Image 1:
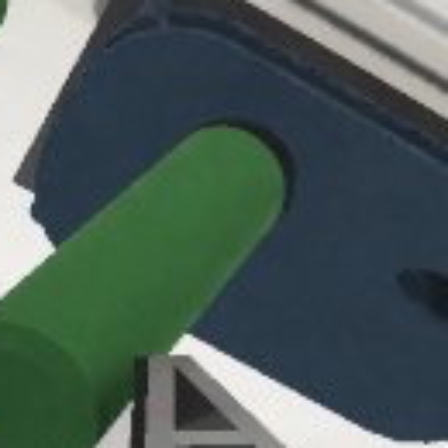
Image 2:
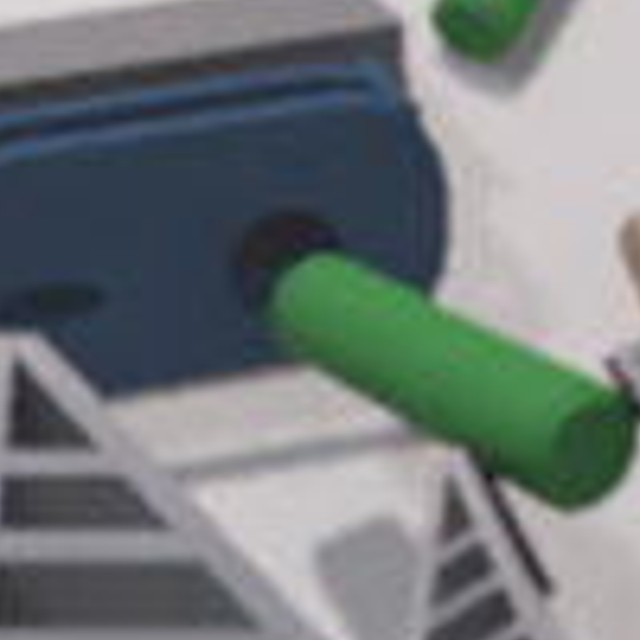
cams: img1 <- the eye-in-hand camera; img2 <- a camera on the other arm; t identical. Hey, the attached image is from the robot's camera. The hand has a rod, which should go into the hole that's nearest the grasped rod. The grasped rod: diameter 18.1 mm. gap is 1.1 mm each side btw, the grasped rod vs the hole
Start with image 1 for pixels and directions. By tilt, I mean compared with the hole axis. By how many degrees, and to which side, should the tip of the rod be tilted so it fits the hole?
14° to the left
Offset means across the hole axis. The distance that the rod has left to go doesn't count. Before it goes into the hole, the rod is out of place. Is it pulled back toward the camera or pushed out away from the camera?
Pulled back
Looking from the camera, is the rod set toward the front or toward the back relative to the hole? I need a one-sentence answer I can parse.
It is set toward the front.
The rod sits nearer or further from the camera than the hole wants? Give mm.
Nearer, 3 mm.
